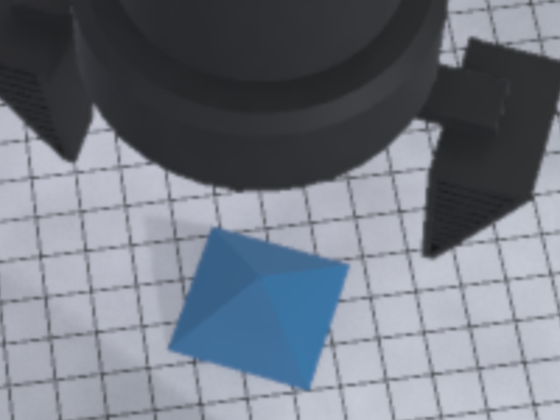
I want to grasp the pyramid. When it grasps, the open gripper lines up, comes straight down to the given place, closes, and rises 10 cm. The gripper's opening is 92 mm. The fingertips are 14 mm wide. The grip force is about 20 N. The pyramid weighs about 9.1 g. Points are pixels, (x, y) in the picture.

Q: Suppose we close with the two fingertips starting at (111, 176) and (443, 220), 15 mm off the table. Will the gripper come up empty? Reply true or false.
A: true
